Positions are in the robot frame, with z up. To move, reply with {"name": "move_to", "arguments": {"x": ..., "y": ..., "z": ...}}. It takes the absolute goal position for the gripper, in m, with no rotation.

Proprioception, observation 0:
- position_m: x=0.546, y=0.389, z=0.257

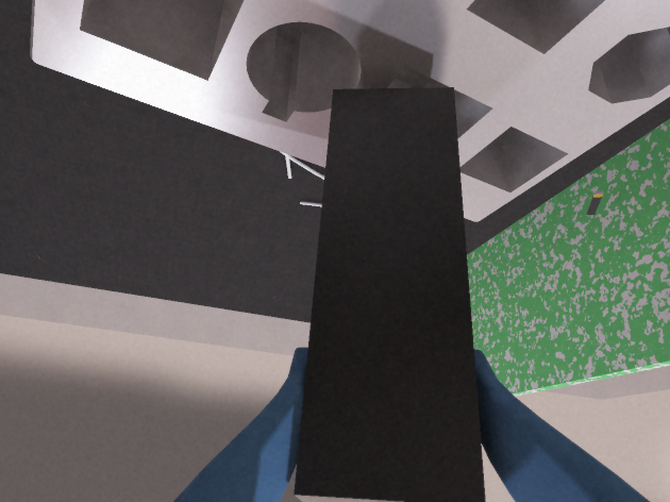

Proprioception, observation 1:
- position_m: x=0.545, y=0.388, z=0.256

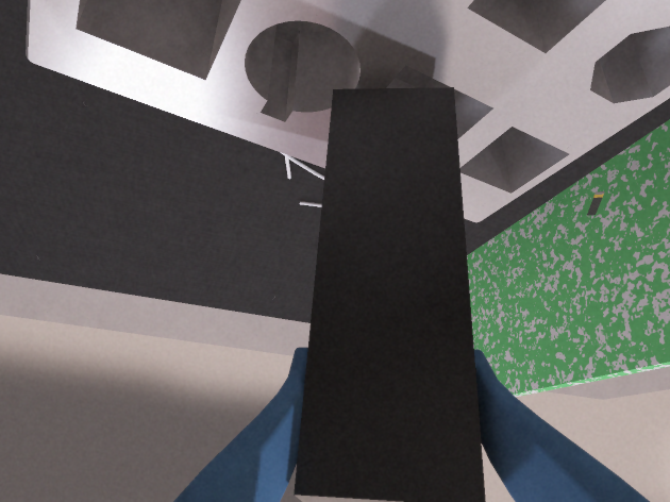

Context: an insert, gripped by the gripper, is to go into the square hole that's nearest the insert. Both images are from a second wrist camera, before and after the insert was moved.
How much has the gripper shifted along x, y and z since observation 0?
x=-0.001, y=-0.001, z=-0.001
